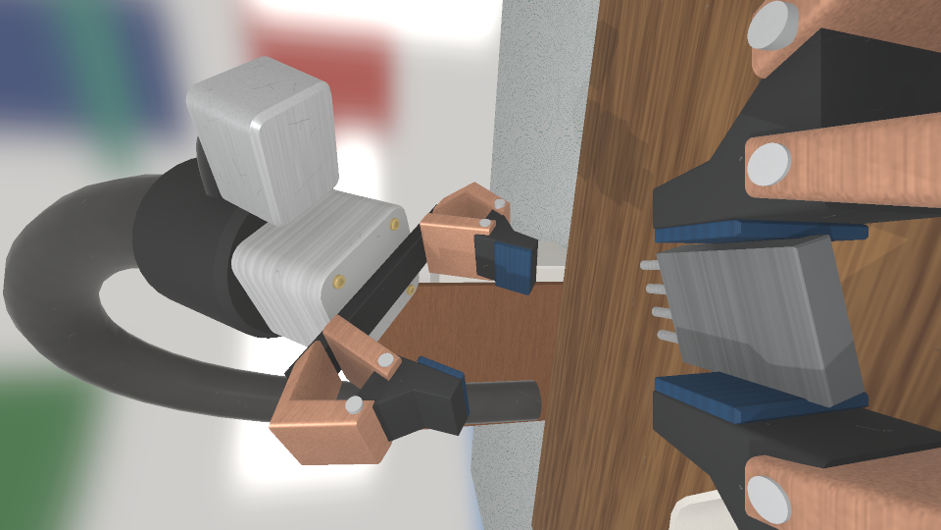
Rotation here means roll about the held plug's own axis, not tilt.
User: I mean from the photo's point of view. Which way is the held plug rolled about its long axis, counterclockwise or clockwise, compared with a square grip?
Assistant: Counterclockwise

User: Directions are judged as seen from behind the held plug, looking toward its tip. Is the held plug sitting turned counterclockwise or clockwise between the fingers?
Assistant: Counterclockwise

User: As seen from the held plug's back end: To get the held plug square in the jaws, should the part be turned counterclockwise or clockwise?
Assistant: Clockwise
